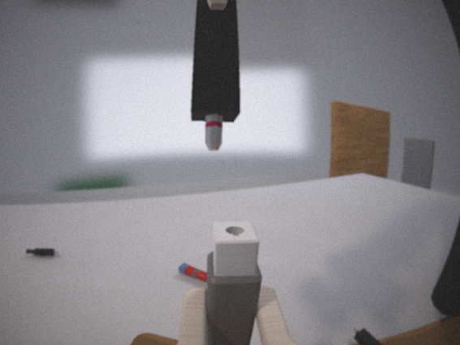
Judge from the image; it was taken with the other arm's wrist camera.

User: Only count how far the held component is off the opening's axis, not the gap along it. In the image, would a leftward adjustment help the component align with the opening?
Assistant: No
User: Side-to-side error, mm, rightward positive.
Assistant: -5.0 mm
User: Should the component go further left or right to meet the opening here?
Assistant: right
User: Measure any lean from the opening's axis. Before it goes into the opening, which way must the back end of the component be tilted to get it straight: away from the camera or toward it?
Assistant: The back end must be tilted 12.0° toward the camera.
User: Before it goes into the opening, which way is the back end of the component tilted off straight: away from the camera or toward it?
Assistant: The back end is tilted 12.0° away from the camera.
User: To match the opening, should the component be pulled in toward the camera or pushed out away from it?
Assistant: Pulled in
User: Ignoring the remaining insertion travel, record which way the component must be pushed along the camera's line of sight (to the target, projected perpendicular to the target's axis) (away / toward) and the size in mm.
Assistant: Toward, 5.0 mm
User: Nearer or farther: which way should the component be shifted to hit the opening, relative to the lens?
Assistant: Nearer
